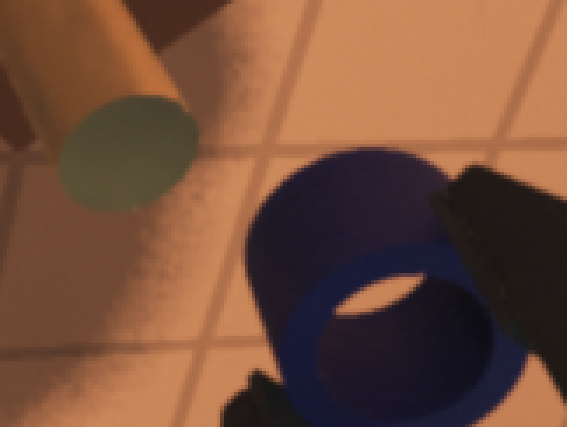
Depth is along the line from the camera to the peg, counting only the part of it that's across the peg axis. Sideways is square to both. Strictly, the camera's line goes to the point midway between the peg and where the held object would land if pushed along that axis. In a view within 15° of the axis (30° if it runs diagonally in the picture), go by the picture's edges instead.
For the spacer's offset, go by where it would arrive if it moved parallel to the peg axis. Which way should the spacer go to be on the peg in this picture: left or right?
left
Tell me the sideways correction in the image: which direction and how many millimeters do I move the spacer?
Left, 14.8 mm
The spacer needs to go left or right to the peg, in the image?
Left
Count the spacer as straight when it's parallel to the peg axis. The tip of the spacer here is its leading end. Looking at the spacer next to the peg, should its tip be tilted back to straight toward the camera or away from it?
Its tip should be tilted back toward the camera.
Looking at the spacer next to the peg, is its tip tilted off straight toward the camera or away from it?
Its tip is tilted off away from the camera.
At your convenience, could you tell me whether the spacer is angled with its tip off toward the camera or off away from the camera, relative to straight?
Away
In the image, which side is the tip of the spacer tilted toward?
Right
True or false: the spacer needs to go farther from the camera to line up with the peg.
False
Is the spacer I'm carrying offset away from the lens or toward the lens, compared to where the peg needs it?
It's offset away from the lens.
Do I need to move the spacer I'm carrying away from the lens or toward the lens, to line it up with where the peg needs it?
I need to move it toward the lens.
